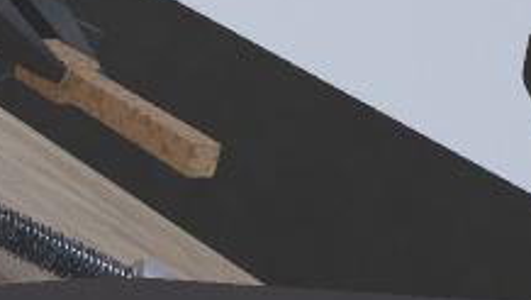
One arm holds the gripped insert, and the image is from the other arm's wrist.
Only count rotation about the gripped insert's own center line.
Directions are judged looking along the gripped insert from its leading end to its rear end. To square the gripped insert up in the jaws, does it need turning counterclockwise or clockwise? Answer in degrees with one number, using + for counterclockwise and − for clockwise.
-18
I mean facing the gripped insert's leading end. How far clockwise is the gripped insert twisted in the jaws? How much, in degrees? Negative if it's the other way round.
-18
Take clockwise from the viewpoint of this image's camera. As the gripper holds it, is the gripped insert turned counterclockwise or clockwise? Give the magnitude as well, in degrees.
Counterclockwise, 18 degrees
